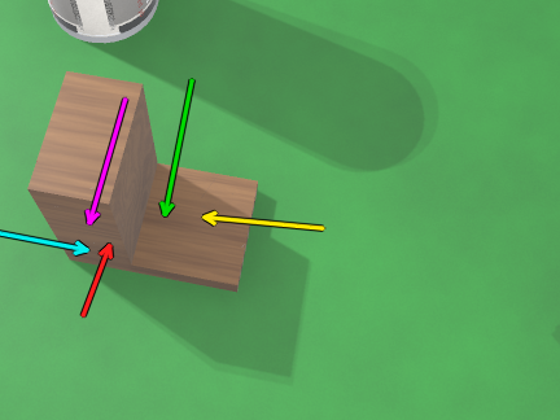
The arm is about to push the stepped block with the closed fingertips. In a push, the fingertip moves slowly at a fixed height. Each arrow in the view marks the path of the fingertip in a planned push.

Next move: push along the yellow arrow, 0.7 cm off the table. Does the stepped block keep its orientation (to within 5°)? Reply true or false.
true
